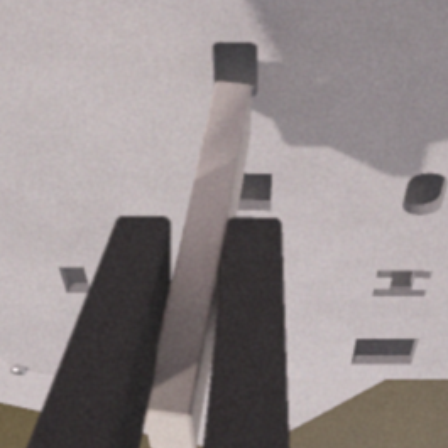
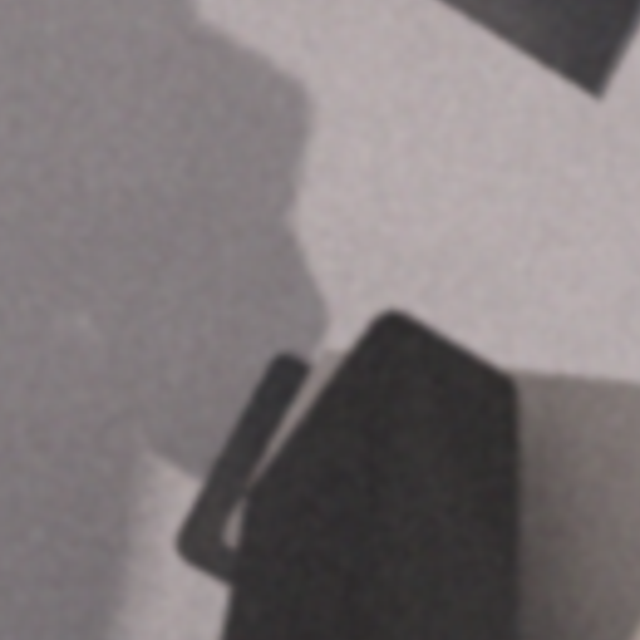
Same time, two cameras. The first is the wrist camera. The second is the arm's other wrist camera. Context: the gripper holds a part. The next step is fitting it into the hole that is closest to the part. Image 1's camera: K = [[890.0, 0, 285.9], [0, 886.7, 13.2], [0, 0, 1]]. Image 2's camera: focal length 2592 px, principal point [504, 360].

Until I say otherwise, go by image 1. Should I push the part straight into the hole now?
No. Swing the part's back end 6.5° right, pivoting on its tip. Move the part 1 mm towards the camera. Then push it straight in.
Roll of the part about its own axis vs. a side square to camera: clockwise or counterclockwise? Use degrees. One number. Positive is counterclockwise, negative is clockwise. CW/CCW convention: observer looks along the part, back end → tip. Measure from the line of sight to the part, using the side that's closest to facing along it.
7.6
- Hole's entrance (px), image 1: [235, 70]
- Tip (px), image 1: [233, 106]
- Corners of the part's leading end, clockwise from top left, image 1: [215, 79], [251, 83], [251, 132], [217, 128]
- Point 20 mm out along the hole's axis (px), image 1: [230, 162]
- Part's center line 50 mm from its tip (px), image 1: [178, 391]
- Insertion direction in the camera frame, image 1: [0.00, -0.72, 0.70]
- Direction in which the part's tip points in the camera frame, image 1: [0.11, -0.70, 0.71]
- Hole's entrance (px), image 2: [277, 476]
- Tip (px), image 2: [313, 464]
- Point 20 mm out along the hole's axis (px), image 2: [358, 480]
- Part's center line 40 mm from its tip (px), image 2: [590, 529]
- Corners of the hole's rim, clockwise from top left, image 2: [281, 341], [386, 402], [274, 612], [165, 552]
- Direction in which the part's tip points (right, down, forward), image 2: [-0.40, -0.04, 0.92]
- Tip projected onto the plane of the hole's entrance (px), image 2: [284, 463]
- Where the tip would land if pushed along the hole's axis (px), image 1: [235, 73]
